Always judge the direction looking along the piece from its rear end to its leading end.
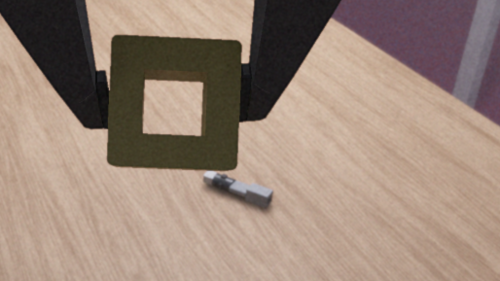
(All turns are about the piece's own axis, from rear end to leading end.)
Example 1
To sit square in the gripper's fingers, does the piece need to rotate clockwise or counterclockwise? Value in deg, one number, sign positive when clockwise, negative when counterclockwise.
-5
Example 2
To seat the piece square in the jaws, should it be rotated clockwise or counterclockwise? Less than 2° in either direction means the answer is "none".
Counterclockwise
